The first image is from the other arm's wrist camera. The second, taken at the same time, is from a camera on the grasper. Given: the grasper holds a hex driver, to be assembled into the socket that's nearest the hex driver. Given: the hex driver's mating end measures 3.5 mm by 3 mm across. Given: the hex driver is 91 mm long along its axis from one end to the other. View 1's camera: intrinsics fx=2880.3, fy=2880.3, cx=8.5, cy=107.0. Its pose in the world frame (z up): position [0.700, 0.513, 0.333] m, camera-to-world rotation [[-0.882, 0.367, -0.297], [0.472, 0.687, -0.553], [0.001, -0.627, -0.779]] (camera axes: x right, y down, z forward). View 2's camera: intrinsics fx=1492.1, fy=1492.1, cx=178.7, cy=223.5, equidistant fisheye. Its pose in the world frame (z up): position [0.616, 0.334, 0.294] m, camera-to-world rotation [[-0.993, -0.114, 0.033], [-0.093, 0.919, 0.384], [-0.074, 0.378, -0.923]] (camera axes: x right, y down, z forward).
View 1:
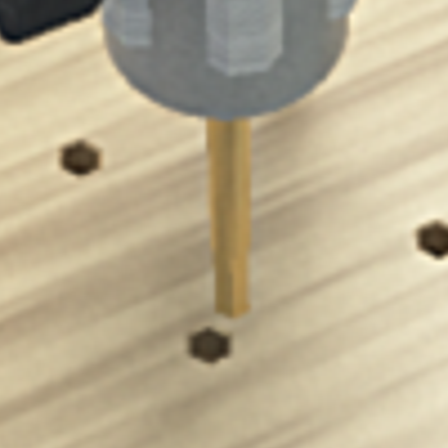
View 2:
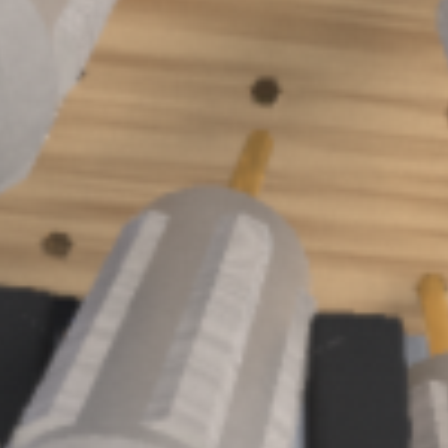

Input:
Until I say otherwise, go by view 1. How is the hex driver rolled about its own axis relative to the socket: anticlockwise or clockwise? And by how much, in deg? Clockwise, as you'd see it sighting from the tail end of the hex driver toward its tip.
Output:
Unclear from this view: somewhere between 16° clockwise and 17° anticlockwise. A closer look or another angle would help.

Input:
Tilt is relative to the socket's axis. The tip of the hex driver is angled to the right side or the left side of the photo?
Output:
It is angled to the right side.

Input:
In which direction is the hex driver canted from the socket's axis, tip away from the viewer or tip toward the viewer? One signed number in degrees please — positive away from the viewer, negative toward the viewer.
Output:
3

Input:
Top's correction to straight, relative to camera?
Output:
3° away from the camera.

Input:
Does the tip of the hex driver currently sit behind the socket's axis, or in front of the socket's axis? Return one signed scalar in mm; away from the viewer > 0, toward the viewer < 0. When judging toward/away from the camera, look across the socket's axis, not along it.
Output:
-2.6

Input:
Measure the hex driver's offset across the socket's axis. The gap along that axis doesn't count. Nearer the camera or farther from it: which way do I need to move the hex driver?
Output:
Farther from it.

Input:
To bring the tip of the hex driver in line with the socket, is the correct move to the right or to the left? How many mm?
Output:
Left, 1.7 mm

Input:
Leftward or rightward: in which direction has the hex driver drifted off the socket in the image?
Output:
Rightward
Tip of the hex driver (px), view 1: [232, 304]
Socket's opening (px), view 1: [209, 343]
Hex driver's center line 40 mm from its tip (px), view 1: [225, 30]
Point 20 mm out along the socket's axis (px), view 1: [221, 213]
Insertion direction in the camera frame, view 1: [0.00, 0.63, 0.78]
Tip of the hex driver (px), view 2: [260, 141]
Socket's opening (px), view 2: [265, 92]
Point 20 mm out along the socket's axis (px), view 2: [262, 143]
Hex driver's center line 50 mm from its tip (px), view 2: [197, 318]
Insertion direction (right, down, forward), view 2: [0.07, -0.38, 0.92]
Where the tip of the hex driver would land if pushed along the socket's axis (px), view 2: [262, 115]
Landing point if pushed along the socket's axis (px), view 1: [225, 368]

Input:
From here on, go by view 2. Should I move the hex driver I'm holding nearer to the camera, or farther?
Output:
I should move it nearer.

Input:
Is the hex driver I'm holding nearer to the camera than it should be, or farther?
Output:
It's farther than it should be.
